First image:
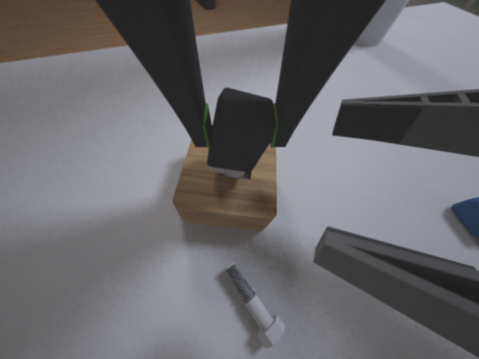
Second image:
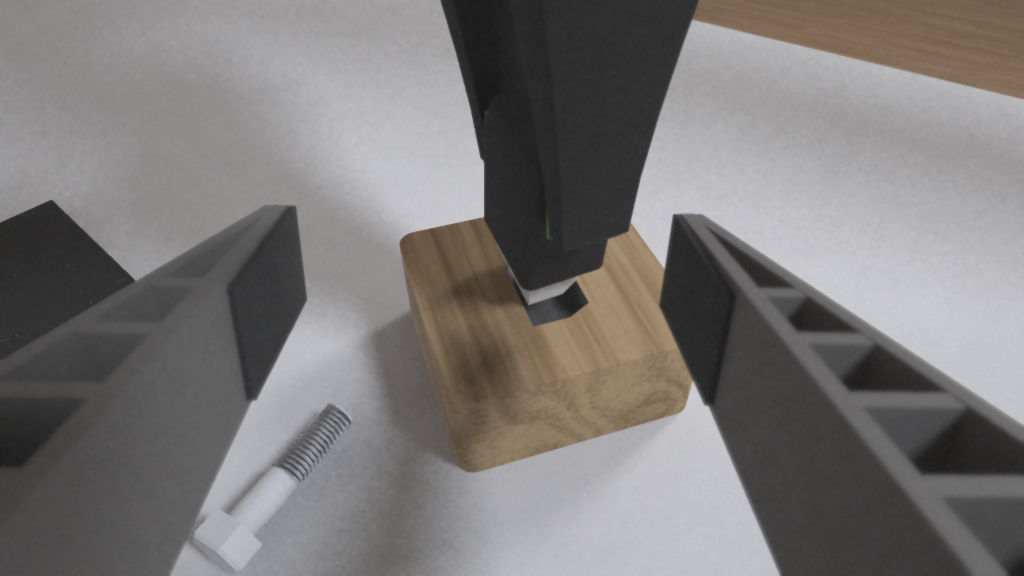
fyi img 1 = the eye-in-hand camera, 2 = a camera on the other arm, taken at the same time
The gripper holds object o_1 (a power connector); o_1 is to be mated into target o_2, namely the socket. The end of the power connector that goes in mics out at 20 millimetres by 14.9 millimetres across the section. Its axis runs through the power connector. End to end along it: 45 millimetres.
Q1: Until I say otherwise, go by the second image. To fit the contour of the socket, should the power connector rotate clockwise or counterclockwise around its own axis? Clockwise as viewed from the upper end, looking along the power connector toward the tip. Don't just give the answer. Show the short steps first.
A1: Across its tip, its midline runs from x=512, y=275 to x=566, y=257
Matched to the socket, that would run from x=511, y=273 to x=567, y=259
So it's rolled about 5° counterclockwise
=> Clockwise
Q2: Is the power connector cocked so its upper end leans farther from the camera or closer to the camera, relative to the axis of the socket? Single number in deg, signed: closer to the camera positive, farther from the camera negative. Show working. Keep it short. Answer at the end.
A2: If it were straight, the power connector would be seen about 48° from end-on
It's seen about 39° from end-on
Its upper end leans 48 - 39 = 9° closer to the camera, so its tip points farther from the camera
=> +9
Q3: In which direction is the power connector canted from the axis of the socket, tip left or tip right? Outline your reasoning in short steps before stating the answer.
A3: Tip at x=539, y=266
20 mm back along its center line: x=544, y=210
If it were straight, that would be at x=540, y=202
The difference has a component of 4.5 px right
At about 4.39 px/mm, that's 4.5 / 4.39 = 1.0 mm
Its upper end leans asin(1.0 / 20) = 3° that way, so its tip points left
=> Left
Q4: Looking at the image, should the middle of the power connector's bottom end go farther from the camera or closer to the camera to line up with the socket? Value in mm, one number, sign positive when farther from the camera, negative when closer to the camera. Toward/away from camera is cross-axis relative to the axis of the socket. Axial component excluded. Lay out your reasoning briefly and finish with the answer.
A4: The second image: tip at x=539, y=266, socket at x=548, y=290
The first image: tip at x=227, y=163, socket at x=236, y=167
Let g be the gap along the axis, d the offset away from the second image's camera, and s the offset to the right in the second image
s ≈ -2.5 mm
In the second image it looks 5.9 mm out along the axis: 0.71 g + 0.7 d + 0.01 s = 5.9
In the first image it looks -5.9 mm across the axis (right is positive): -0.95 d + 0.32 s = -5.9
Solving: g = 3.1 mm, d = 5.4 mm
=> -5.4
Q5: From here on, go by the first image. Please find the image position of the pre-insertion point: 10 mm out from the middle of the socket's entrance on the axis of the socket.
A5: x=237, y=158
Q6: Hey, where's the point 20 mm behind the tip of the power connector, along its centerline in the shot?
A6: x=234, y=144
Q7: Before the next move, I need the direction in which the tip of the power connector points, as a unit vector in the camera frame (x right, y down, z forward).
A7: [-0.27, 0.47, 0.84]
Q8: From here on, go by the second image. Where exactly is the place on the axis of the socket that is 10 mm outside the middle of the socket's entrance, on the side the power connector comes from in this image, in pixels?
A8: x=550, y=260
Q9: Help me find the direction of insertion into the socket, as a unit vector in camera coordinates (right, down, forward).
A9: [0.02, 0.71, 0.70]
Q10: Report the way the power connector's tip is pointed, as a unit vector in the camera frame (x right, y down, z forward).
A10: [-0.03, 0.60, 0.80]
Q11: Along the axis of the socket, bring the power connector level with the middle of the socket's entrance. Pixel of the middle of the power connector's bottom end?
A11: x=539, y=275
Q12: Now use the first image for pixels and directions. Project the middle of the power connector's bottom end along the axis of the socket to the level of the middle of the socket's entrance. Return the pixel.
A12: x=226, y=166
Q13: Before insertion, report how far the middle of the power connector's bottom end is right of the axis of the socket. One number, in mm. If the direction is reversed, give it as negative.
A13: -5.9
